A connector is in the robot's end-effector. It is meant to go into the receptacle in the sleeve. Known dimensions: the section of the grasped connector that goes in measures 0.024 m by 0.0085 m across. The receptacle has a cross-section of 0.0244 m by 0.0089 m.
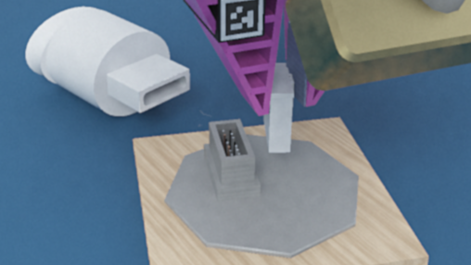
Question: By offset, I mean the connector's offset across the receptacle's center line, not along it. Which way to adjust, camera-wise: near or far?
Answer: Near.
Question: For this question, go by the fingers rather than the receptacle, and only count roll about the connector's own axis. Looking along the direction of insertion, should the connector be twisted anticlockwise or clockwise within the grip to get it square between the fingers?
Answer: anticlockwise
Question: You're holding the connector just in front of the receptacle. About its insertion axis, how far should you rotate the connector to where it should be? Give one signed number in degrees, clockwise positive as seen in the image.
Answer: -9°
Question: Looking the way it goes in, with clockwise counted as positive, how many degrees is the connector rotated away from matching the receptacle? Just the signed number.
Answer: +9
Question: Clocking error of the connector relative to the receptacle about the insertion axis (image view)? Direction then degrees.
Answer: CW 9 deg
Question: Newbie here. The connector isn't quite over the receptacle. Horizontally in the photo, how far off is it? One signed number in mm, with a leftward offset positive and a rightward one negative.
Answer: -18.5 mm
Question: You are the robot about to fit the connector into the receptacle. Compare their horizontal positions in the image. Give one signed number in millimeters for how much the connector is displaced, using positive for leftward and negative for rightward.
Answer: -18.5 mm
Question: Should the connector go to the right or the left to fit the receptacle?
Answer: It should go to the left.
